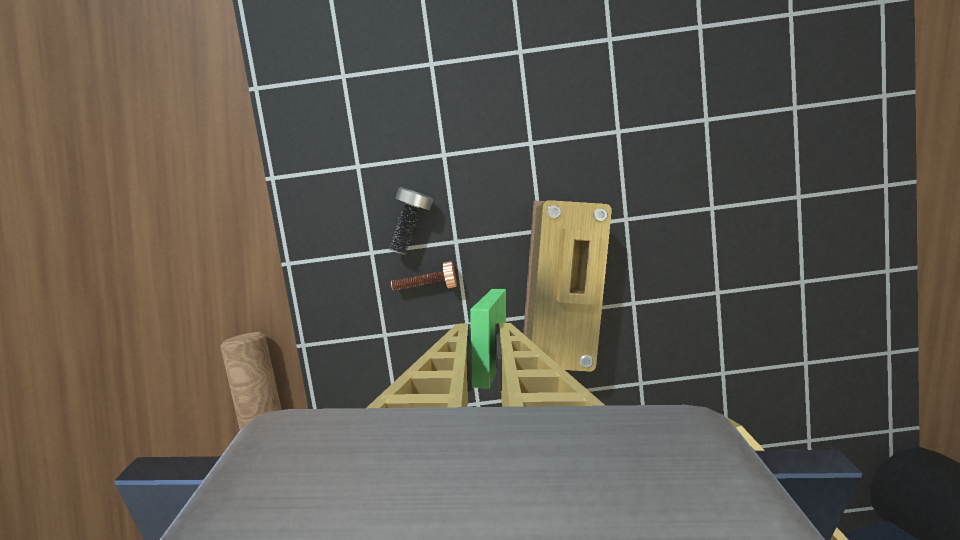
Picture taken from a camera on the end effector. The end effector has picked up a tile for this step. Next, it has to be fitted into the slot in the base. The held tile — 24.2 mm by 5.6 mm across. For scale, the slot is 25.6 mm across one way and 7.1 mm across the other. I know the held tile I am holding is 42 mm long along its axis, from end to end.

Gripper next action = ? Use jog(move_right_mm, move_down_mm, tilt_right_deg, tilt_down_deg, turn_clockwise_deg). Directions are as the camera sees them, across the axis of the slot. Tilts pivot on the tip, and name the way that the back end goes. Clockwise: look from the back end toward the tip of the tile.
jog(40.0, -17.6, 10, 1, 4)
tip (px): [499, 318]
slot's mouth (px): [579, 267]
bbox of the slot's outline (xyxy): [570, 240, 589, 294]
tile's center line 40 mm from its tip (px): [481, 347]
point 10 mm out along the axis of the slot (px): [585, 269]
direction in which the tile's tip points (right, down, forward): [0.18, -0.10, 0.98]
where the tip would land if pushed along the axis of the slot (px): [496, 303]
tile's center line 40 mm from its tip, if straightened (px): [505, 349]
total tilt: 10°
